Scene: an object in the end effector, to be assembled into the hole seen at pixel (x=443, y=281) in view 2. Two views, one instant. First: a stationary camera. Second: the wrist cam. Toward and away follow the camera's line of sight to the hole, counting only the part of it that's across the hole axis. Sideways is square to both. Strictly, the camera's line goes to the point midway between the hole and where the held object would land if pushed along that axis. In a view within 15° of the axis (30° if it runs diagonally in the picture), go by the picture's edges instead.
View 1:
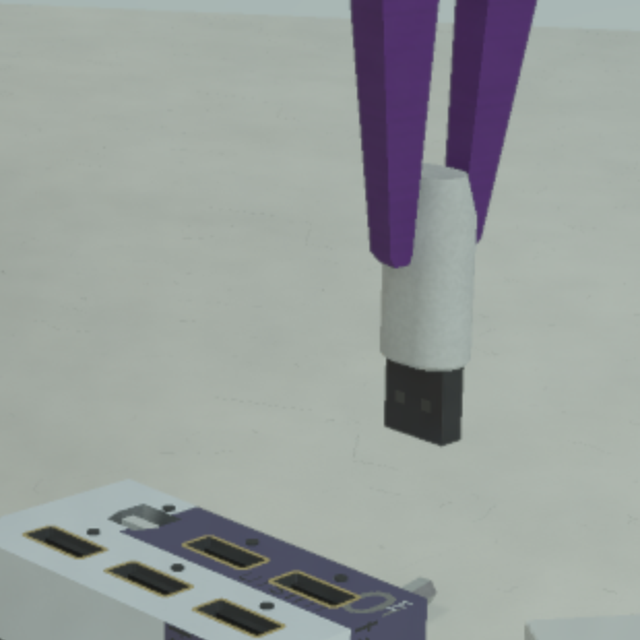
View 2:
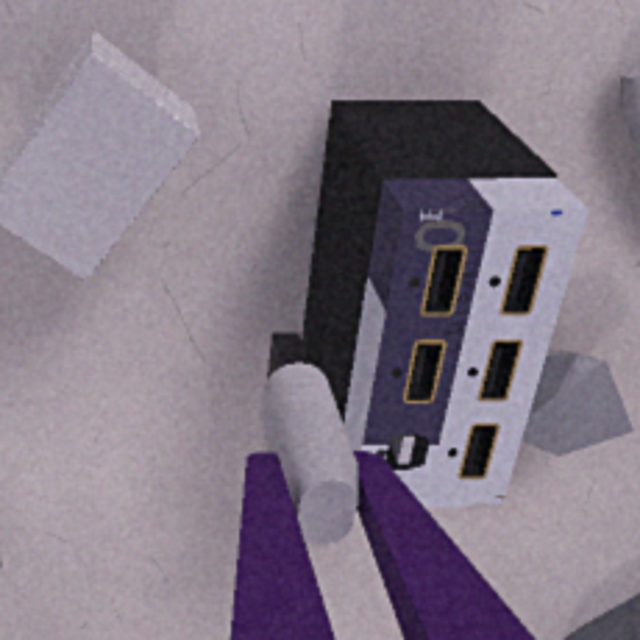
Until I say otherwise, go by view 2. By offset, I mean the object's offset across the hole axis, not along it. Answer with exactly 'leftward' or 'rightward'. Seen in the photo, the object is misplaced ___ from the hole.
leftward
